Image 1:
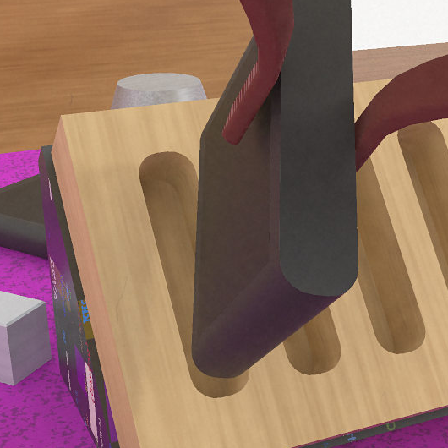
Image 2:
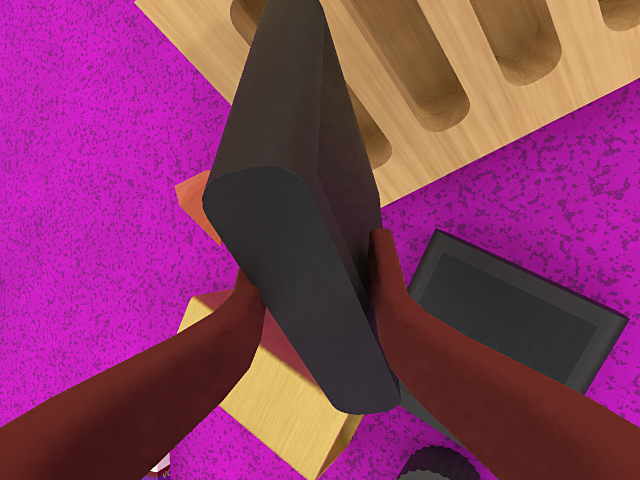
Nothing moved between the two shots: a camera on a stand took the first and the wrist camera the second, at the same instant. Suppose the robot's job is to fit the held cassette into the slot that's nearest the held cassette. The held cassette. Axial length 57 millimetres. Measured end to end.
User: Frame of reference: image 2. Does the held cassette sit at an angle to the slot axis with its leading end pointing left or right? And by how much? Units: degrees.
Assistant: 1 deg right
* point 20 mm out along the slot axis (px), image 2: (320, 133)

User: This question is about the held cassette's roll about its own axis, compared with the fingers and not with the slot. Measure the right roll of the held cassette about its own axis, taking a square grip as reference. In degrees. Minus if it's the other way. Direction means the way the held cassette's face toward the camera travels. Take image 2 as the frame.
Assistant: -18
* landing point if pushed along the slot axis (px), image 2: (328, 86)
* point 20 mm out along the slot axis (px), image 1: (216, 242)
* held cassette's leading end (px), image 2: (329, 122)
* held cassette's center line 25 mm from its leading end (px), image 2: (327, 189)
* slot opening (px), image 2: (320, 91)
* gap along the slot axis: 18 mm
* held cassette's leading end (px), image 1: (224, 244)

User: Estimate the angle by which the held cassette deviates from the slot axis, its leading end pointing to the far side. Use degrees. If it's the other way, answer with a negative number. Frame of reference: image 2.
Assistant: +1
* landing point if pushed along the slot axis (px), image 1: (203, 268)

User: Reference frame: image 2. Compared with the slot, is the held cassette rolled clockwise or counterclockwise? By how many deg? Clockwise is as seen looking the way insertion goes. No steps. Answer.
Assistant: 18 deg clockwise

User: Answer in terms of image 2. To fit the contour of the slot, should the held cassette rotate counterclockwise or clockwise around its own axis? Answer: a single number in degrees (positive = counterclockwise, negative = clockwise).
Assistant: +18
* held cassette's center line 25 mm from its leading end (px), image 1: (258, 199)

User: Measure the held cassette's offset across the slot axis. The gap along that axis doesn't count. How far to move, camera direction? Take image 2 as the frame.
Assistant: 1 mm away from the camera.

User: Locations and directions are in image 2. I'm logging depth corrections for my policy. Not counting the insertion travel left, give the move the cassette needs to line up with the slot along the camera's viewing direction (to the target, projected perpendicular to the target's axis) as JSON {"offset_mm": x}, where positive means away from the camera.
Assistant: {"offset_mm": 1}
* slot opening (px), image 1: (193, 270)
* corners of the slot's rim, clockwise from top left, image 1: (133, 156), (189, 148), (255, 389), (197, 403)
